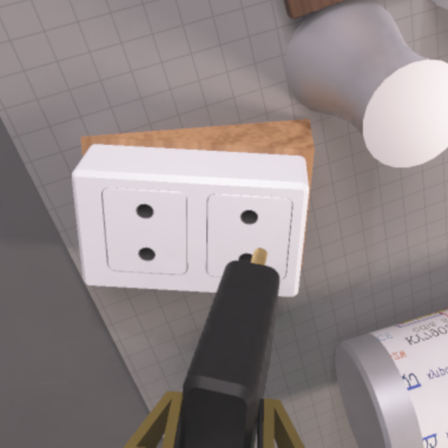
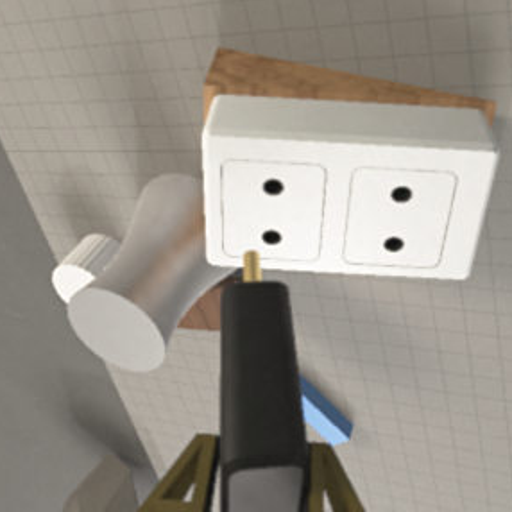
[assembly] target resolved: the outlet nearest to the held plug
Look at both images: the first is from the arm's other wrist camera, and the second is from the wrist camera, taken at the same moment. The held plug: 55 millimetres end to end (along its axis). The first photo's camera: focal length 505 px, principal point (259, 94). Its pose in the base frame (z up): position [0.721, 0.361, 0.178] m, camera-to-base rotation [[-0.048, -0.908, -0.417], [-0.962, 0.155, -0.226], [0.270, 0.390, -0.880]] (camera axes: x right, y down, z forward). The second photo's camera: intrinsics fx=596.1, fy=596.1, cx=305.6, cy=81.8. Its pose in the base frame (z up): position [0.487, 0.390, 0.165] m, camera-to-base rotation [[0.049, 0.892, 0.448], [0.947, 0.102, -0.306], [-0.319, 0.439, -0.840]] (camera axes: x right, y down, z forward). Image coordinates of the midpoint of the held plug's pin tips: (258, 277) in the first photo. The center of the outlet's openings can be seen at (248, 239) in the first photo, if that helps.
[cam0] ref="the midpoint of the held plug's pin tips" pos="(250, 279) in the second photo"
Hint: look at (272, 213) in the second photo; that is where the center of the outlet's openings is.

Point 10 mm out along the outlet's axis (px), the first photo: (246, 258)
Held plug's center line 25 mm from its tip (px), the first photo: (242, 339)
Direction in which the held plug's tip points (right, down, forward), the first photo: [0.17, -0.34, 0.93]
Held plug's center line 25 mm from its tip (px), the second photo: (254, 367)
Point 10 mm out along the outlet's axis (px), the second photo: (269, 237)
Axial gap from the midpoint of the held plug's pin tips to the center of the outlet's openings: 0.0224 m
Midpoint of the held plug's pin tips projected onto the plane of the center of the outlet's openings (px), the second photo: (258, 221)
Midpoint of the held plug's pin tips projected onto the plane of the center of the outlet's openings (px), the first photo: (259, 231)
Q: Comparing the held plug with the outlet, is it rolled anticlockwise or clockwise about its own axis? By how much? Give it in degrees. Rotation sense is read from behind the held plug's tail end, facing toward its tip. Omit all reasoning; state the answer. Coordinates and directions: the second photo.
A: 1.7° clockwise
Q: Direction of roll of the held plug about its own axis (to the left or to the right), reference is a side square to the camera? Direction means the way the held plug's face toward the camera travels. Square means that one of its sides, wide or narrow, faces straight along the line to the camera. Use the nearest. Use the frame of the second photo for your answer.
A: Right
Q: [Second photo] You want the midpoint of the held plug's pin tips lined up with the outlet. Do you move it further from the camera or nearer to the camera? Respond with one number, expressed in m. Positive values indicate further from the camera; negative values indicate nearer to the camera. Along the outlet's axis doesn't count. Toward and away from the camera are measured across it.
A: -0.0038
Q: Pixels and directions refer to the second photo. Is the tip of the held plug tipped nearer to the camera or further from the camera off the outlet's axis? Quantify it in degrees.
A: 1.8° nearer
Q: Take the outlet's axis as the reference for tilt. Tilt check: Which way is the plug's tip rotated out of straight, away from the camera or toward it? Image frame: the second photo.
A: The tip is rotated 1.8° toward the camera.
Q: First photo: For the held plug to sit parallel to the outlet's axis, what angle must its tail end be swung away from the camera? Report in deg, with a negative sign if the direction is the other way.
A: +2.6
